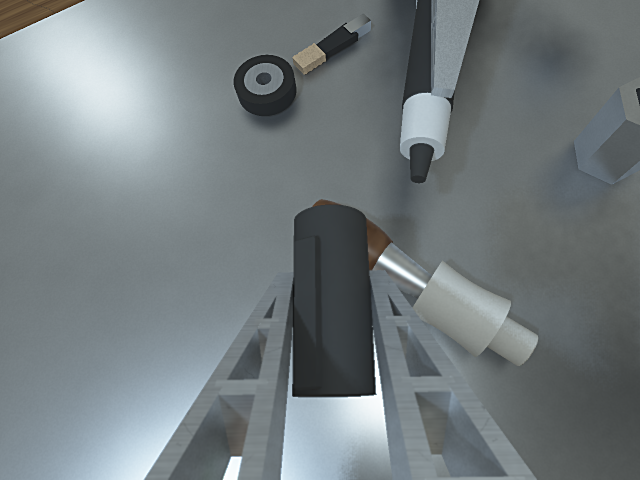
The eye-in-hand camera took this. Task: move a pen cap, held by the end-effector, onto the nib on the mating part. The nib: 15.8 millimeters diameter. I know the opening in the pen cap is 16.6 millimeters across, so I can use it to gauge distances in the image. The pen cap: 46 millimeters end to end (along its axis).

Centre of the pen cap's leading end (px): (330,220)
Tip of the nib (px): (418,179)
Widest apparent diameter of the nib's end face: 15 px
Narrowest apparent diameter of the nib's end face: 8 px
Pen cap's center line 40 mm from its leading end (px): (333,368)
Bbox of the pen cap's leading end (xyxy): [293, 203, 366, 234]
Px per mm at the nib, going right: 3.2
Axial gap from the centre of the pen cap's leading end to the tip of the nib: 23 mm
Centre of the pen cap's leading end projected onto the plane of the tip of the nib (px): (343,150)

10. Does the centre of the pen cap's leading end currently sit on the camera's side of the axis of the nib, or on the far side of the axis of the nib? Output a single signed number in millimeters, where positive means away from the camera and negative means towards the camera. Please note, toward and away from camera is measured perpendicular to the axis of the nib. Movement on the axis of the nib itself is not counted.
-11

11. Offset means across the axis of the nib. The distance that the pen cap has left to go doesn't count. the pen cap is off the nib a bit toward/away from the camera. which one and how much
toward, 11 mm

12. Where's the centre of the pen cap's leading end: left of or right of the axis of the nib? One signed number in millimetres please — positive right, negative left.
-24

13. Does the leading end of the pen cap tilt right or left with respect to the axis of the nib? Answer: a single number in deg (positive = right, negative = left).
-12

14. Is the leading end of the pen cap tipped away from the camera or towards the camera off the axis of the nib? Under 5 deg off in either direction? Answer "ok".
ok
